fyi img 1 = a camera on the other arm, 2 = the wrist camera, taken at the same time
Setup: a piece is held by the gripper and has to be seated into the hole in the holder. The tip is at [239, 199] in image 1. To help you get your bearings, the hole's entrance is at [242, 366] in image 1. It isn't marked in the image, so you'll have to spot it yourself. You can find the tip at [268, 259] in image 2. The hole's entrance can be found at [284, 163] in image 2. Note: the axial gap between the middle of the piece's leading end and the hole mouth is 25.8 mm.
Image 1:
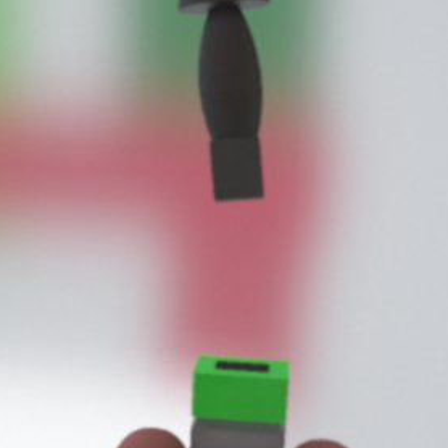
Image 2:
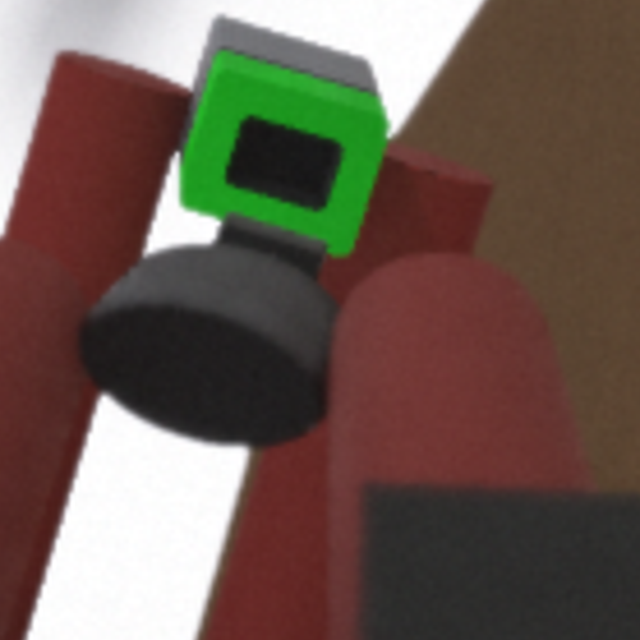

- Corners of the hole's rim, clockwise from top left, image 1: [216, 360], [270, 363], [269, 373], [213, 369]
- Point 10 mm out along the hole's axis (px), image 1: [246, 303]
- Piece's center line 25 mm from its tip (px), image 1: [226, 32]
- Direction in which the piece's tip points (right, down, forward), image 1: [0.08, 1.00, 0.02]
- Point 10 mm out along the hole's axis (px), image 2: [289, 196]
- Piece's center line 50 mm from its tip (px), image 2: [210, 356]
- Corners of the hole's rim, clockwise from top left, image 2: [243, 112], [347, 143], [324, 214], [221, 183]
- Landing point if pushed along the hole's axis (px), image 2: [258, 168]
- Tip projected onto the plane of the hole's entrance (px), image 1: [230, 367]
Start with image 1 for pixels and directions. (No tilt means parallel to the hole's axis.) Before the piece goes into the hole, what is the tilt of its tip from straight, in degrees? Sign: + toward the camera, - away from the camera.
+8°
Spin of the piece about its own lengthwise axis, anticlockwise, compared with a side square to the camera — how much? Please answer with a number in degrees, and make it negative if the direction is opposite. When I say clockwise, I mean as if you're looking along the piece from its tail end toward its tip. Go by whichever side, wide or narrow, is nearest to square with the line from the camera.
-2
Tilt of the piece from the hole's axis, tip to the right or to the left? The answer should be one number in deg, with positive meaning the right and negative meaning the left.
8
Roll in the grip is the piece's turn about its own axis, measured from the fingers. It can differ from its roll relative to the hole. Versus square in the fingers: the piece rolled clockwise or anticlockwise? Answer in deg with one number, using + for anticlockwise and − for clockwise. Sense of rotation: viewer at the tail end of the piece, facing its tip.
-15
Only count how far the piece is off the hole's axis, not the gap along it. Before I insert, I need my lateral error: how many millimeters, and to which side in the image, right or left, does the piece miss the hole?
2 mm, left
